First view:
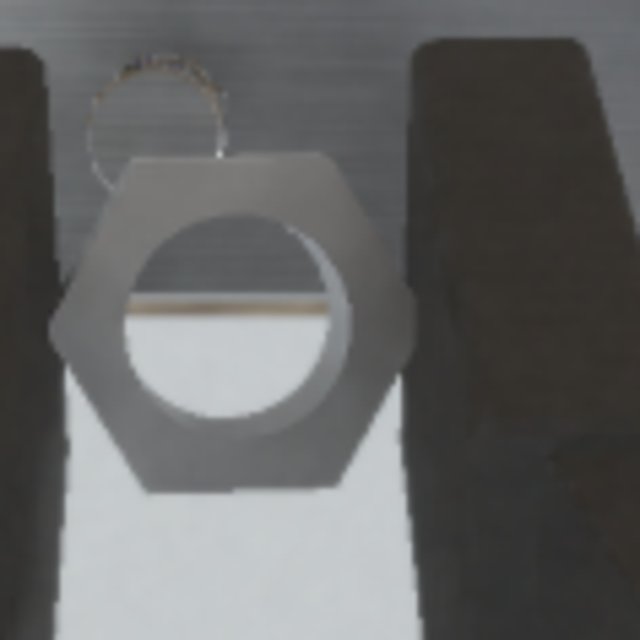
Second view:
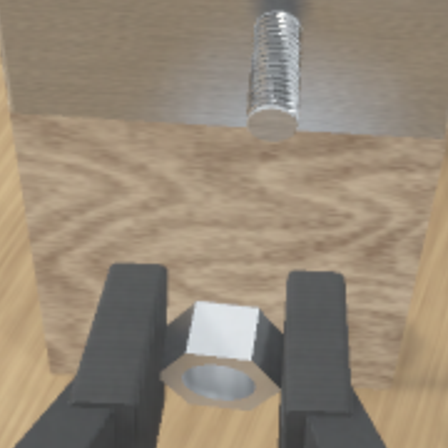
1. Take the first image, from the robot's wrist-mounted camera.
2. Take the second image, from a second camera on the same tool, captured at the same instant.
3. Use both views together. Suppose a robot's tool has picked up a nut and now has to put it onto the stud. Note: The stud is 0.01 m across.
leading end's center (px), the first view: [223, 312]
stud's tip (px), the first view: [155, 137]
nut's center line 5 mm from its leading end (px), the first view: [232, 320]
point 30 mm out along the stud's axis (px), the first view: [140, 175]
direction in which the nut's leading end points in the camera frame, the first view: [-0.07, -0.10, 0.99]
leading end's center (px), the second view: [228, 330]
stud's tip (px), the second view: [272, 125]
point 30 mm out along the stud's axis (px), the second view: [263, 261]
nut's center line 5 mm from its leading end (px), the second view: [222, 361]
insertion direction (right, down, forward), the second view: [0.00, -0.68, 0.73]
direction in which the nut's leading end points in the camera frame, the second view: [0.09, -0.72, 0.69]
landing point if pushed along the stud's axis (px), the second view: [247, 103]
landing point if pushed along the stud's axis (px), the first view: [224, 218]

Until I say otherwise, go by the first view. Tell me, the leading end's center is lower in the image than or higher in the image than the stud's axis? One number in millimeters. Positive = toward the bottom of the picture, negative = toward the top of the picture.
+5.6

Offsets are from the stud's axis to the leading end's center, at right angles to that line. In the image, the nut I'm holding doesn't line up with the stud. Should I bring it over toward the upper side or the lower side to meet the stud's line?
upper

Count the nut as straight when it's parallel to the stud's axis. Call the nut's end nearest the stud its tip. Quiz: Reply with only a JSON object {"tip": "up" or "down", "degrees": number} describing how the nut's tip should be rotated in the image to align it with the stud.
{"tip": "up", "degrees": 3}

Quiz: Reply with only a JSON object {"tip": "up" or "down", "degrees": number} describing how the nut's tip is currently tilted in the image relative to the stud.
{"tip": "down", "degrees": 3}

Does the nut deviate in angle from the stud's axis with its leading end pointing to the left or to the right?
left

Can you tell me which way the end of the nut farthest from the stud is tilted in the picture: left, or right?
Right

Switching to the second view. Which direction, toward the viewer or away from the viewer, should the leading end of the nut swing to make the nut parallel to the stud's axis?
away

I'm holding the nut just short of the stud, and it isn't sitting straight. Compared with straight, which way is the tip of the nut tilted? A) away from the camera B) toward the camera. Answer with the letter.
B
